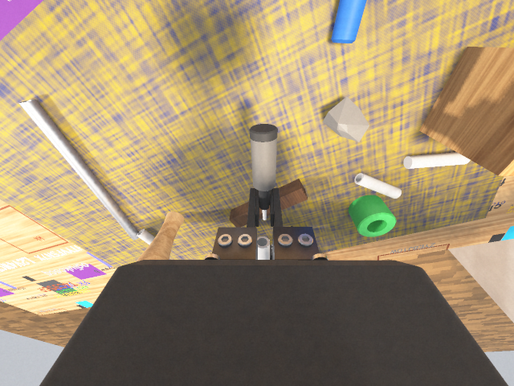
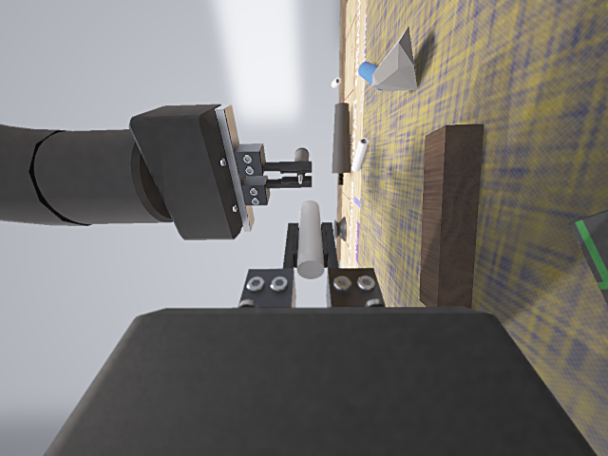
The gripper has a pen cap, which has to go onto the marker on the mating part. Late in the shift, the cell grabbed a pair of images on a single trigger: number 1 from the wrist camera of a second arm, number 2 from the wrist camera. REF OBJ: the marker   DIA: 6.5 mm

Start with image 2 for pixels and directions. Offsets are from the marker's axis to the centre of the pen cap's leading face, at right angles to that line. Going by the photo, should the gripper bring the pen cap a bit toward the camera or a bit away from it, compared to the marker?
A bit toward the camera, 2 mm.
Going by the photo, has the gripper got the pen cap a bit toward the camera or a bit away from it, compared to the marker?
A bit away from the camera, 2 mm.
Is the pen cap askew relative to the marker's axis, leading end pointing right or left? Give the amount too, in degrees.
0.0°
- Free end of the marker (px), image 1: (264, 219)
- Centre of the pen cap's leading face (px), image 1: (262, 242)
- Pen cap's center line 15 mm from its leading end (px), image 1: (262, 254)
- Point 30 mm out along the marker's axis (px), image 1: (265, 249)
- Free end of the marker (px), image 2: (300, 182)
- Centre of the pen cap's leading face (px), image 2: (309, 208)
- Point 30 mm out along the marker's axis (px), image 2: (299, 205)
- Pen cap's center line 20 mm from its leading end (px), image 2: (310, 229)
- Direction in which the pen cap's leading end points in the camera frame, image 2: [0.01, -0.61, 0.79]
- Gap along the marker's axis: 30 mm
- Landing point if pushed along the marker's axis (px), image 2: (309, 185)
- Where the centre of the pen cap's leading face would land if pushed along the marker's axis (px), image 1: (261, 212)
